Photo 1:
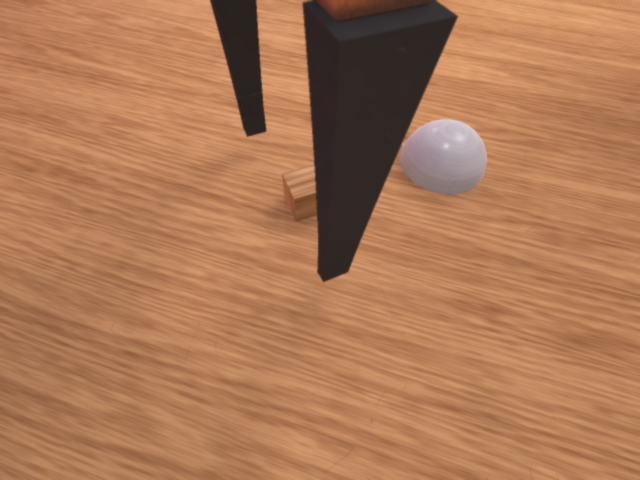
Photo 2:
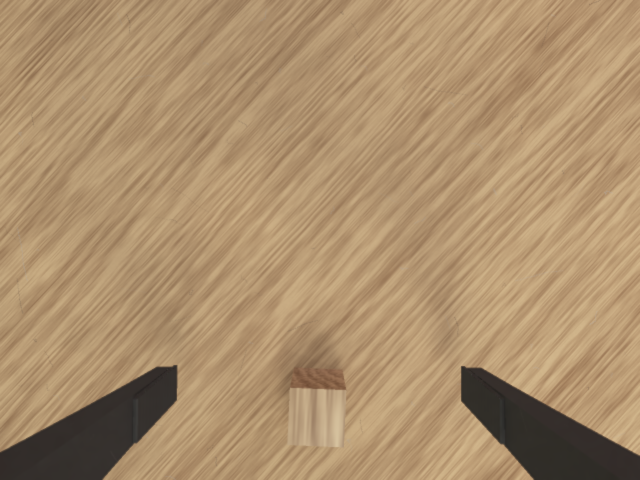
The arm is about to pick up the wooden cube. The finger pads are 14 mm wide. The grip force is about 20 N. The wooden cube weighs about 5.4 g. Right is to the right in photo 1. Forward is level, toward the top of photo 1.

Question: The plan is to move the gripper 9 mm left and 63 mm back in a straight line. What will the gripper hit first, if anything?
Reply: Nothing
